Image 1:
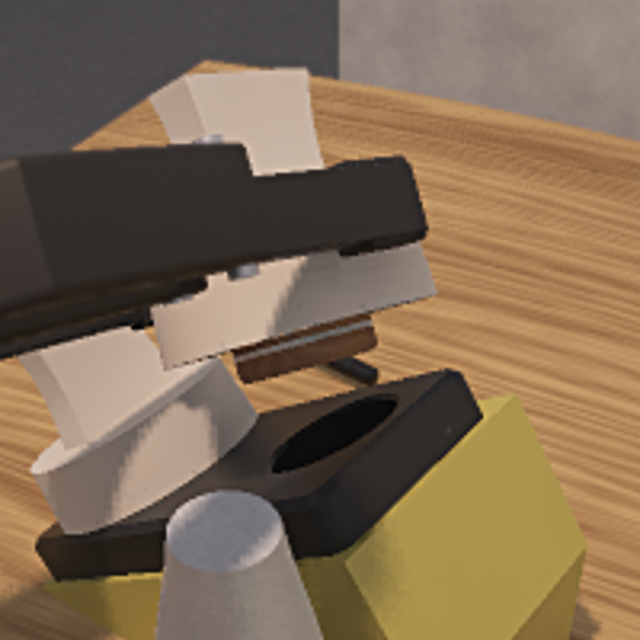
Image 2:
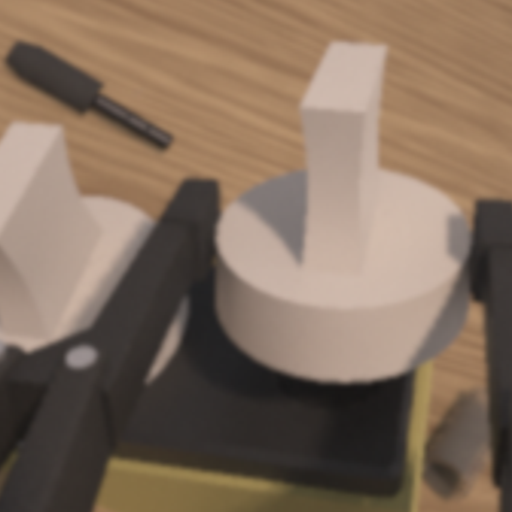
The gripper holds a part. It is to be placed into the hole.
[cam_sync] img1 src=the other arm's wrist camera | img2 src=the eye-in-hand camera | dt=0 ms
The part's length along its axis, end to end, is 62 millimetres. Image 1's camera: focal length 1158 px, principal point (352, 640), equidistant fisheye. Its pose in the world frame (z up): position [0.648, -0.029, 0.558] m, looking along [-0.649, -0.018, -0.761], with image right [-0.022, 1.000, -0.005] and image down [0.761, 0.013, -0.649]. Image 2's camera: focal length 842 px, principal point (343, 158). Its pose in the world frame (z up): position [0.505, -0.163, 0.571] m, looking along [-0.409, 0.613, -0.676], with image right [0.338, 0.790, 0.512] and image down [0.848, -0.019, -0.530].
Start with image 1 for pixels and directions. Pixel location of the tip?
(310, 366)
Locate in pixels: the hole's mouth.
(332, 431)
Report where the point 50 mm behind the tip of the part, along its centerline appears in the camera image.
(245, 135)
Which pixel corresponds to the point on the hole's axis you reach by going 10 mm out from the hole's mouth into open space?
(309, 391)
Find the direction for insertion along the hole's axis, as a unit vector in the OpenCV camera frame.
[0.46, 0.79, 0.41]
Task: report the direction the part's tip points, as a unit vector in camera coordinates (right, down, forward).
[0.26, 0.93, 0.25]
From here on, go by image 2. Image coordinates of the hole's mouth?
(331, 351)
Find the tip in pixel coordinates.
(342, 316)
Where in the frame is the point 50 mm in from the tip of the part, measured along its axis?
(345, 127)
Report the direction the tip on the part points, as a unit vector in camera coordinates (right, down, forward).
[-0.01, 0.87, 0.49]
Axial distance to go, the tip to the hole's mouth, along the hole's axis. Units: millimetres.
15.0 mm
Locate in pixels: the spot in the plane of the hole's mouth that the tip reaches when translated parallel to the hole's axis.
(345, 350)
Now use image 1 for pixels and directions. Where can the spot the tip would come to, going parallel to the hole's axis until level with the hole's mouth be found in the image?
(344, 428)
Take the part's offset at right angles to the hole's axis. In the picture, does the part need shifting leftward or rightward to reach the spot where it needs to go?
It needs shifting leftward.
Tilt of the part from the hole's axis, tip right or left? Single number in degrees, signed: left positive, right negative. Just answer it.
13
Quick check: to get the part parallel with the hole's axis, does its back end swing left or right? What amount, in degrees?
left, 13 degrees
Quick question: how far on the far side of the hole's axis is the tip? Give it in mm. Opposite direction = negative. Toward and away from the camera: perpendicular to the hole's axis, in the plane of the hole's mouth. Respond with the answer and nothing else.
-2.3
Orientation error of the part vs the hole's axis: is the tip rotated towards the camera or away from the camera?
towards
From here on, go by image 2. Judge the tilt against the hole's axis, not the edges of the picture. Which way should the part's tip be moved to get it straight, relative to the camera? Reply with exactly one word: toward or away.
away
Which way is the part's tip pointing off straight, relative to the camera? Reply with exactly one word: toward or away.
toward
